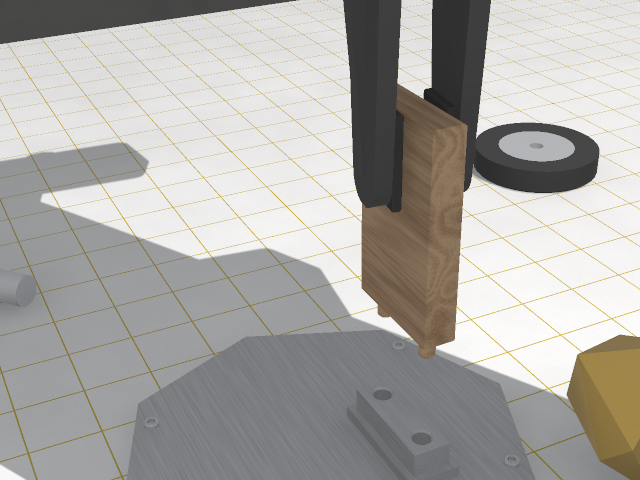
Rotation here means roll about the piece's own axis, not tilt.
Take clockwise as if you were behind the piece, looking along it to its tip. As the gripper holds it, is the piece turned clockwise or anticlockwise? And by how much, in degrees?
8° anticlockwise
